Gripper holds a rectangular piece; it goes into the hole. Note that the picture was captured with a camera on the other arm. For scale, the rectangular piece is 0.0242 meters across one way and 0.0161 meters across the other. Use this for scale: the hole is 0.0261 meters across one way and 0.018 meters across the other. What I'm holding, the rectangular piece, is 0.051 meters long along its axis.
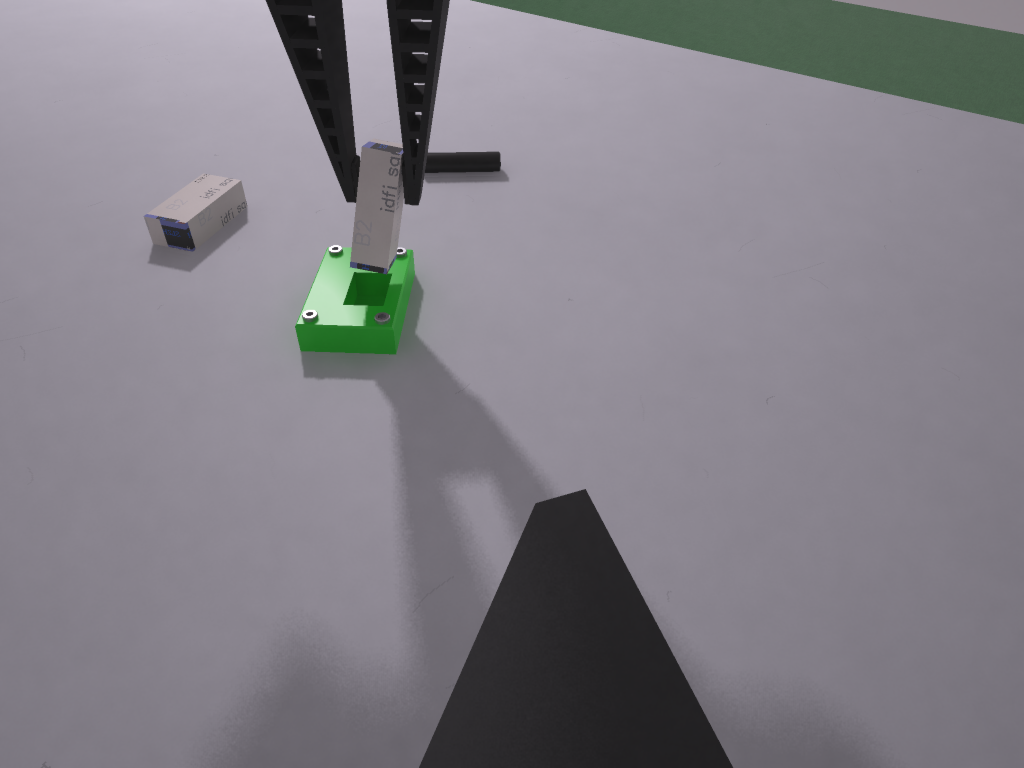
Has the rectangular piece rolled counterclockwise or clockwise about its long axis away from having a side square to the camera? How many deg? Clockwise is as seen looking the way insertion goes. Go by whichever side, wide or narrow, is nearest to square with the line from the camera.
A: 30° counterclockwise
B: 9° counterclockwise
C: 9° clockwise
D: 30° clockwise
C

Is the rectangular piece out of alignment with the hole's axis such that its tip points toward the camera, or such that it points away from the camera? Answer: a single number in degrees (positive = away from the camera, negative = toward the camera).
-13

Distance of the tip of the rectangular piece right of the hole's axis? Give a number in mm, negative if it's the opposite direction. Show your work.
Tip at (373, 262), hole at (368, 288)
Gap along the axis ≈ 12.2 mm
Pushed straight in, it lands at (376, 285)
Its miss has a component of 8.6 px right
Scale that way ≈ 2.23 px/mm
Offset = 8.6 / 2.23 = 3.9 mm
=> 3.9

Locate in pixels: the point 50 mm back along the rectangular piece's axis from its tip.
(386, 148)

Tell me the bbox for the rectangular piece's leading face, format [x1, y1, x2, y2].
[349, 251, 396, 274]

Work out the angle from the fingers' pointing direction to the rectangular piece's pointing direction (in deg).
18°

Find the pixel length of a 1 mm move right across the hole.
2.2

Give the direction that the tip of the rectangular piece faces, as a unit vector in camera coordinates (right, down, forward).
[-0.19, 0.88, 0.43]

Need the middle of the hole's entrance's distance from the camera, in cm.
34.5 cm
